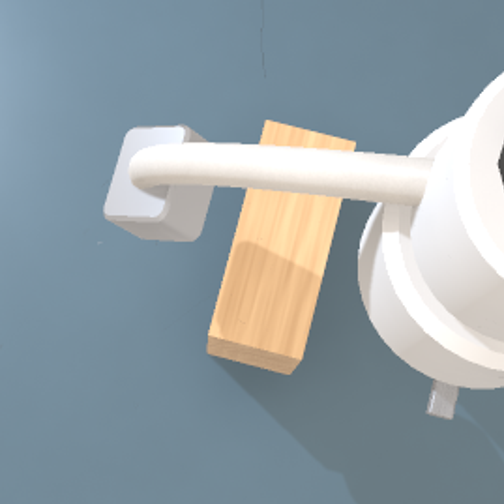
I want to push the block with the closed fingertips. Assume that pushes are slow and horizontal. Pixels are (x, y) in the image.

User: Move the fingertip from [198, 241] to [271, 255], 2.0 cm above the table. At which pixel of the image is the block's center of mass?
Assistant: [278, 252]

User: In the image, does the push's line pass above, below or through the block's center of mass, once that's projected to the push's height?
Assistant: Through it

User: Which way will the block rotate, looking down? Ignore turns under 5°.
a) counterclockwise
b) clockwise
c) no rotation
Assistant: c
